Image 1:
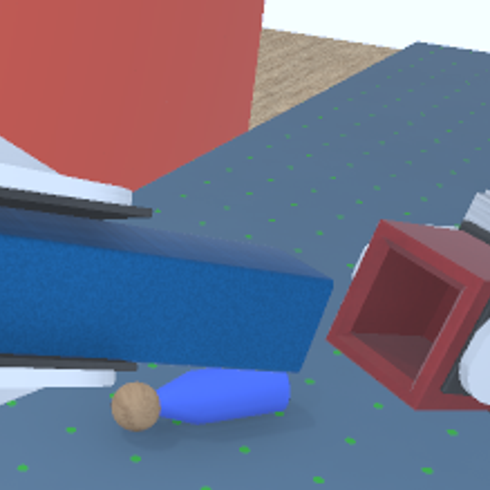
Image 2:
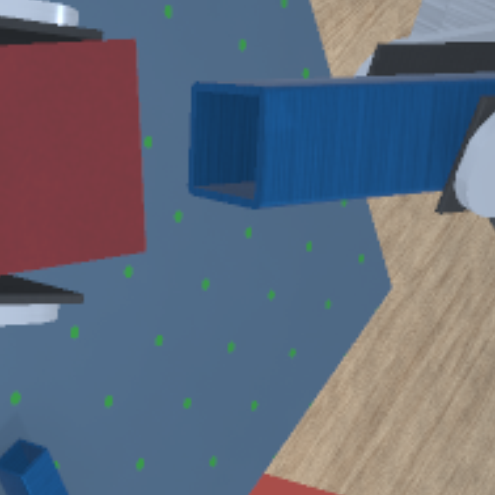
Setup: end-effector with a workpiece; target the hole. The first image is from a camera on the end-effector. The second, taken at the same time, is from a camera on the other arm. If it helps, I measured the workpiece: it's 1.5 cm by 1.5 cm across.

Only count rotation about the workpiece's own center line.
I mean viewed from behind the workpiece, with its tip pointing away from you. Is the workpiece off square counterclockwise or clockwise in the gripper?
Clockwise
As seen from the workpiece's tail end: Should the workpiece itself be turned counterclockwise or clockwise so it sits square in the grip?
Counterclockwise
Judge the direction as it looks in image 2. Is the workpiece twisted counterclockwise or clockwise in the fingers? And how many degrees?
19° counterclockwise
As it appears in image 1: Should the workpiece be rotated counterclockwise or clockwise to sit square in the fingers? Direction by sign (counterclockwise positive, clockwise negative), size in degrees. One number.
19
